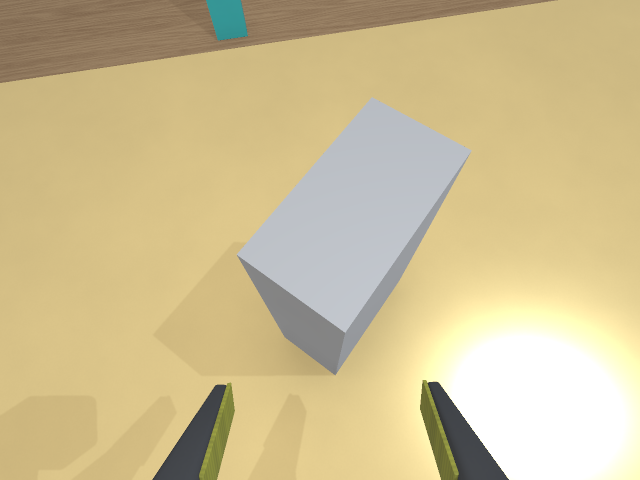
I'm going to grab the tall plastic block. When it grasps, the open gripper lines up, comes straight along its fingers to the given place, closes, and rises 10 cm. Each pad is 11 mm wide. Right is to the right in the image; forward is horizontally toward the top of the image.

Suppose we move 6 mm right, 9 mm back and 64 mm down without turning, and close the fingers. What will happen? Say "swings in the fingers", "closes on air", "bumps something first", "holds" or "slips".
closes on air
